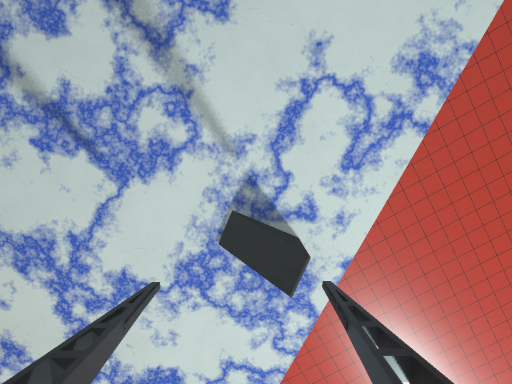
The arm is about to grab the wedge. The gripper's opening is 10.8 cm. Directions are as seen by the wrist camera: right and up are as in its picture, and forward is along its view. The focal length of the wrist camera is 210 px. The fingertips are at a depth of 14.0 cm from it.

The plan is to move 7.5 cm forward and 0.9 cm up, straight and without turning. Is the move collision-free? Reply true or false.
false
